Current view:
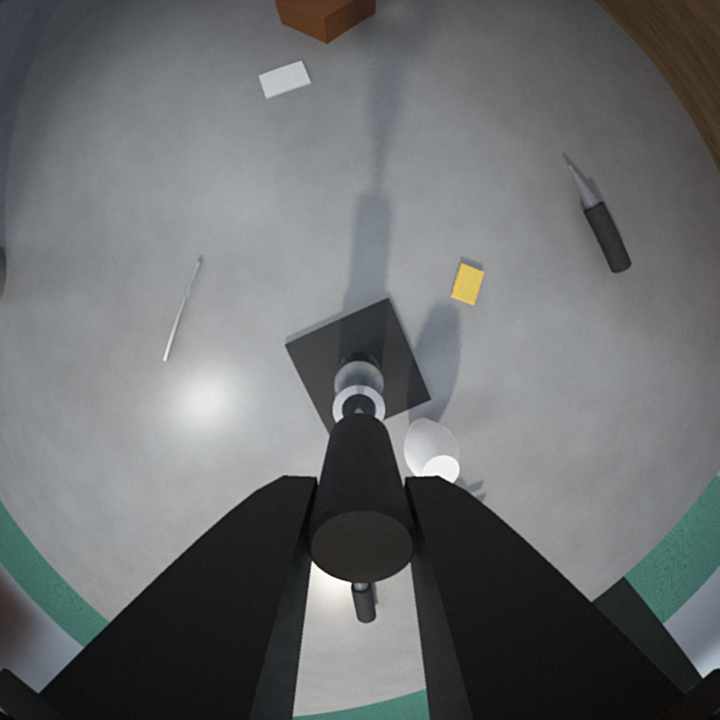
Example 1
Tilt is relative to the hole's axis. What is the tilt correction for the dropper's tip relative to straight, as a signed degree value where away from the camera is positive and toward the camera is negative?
-4°
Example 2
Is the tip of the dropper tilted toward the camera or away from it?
away
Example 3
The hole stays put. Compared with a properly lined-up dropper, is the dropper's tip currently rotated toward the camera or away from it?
The tip is rotated 4° away from the camera.
